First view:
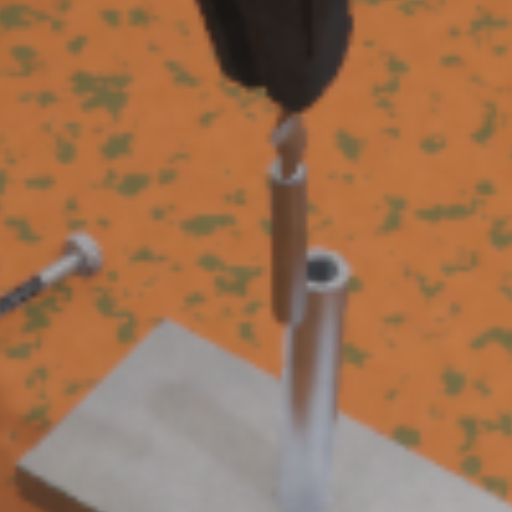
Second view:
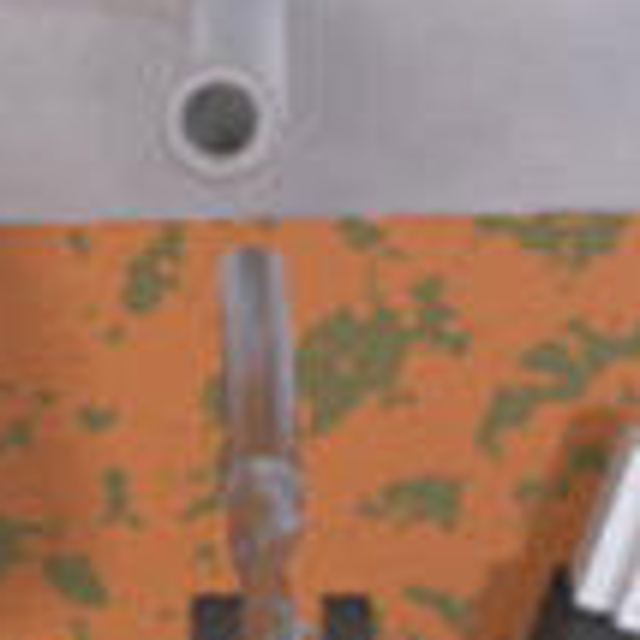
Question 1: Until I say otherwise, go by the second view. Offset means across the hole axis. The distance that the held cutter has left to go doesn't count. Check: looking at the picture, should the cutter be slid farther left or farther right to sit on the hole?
Farther left
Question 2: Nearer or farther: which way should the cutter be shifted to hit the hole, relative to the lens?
Nearer
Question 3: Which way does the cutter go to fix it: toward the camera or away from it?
Toward the camera, 9 mm.
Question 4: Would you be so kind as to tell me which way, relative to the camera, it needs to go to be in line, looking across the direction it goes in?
Toward the camera
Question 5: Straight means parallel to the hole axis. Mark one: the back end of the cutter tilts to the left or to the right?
right
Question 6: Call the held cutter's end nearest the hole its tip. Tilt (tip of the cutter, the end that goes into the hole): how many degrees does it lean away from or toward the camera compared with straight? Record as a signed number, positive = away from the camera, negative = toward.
-8°
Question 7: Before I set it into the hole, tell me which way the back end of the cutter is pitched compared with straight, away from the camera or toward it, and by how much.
Away from the camera by 8°
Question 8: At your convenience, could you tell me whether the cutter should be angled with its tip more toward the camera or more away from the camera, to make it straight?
Away
